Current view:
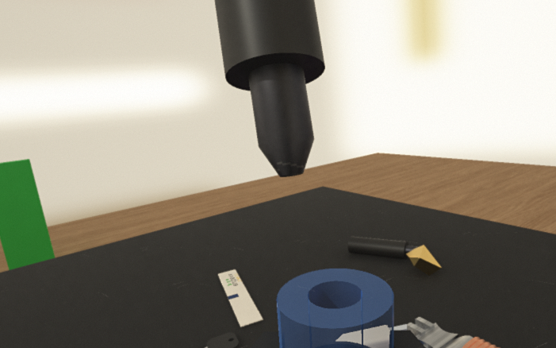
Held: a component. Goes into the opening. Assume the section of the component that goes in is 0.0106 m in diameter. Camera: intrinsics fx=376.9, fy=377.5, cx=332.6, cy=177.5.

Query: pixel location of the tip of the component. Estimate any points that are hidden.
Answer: (291,175)
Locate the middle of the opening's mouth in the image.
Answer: (335,293)
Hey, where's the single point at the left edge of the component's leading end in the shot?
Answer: (279,176)
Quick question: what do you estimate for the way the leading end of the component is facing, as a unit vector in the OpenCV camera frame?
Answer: [0.16, 0.98, -0.08]
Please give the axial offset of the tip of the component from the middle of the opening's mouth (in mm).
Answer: 27 mm
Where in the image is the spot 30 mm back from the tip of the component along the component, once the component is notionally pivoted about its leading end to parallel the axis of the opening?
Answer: (282,3)
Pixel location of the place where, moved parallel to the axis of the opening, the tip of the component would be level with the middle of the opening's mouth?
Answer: (298,304)
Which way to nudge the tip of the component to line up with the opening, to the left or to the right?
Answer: right
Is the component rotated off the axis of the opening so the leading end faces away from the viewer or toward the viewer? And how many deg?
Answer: toward, 17°
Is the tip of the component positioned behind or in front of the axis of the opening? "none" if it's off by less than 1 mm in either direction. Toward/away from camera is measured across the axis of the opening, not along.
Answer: in front
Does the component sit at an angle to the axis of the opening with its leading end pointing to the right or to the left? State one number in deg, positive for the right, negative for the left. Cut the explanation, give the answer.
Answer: 6
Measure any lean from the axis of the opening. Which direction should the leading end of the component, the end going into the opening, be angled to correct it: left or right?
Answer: left
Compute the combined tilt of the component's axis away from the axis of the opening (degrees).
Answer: 18°
